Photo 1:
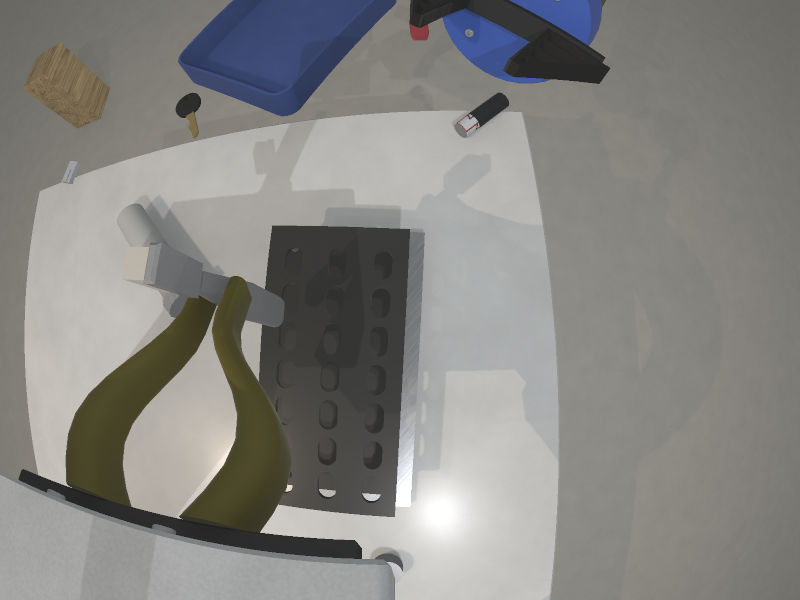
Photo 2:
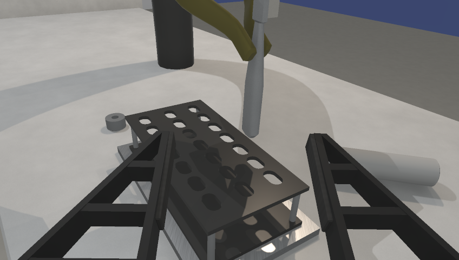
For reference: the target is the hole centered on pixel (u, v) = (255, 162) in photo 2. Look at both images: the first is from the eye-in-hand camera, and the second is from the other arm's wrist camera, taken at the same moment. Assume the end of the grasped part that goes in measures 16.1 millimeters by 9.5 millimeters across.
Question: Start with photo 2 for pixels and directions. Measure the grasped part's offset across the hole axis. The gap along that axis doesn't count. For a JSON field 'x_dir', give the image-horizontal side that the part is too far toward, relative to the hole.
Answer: left
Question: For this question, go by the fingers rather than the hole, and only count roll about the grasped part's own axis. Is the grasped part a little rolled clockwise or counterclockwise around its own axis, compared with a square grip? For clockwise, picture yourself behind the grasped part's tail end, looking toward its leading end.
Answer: clockwise
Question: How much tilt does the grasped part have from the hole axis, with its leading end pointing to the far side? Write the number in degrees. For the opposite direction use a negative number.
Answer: 2
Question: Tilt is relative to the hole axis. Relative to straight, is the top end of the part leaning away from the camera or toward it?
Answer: It leans 2 degrees toward the camera.
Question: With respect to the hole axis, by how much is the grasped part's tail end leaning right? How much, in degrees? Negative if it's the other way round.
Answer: 0
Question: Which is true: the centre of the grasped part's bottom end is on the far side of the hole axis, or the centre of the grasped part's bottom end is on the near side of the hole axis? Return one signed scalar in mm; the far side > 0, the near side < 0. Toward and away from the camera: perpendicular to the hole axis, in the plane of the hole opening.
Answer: 8.0
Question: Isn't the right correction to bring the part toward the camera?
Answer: Yes
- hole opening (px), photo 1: (290, 298)
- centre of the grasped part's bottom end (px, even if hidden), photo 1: (277, 312)
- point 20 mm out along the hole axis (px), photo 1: (279, 293)
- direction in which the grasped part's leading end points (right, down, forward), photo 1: [-0.01, 0.13, 0.99]
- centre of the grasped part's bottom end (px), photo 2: (249, 134)
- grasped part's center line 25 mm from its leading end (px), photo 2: (252, 106)
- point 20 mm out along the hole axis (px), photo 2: (257, 141)
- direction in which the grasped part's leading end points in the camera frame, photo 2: [-0.04, 0.84, 0.54]
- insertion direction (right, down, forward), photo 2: [-0.04, 0.86, 0.50]
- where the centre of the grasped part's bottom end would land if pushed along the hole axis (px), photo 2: (248, 155)
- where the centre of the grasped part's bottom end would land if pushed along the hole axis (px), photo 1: (289, 315)
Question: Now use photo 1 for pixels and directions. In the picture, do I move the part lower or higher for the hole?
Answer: Move it higher in the picture.
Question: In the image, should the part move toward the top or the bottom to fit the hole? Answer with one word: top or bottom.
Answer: top
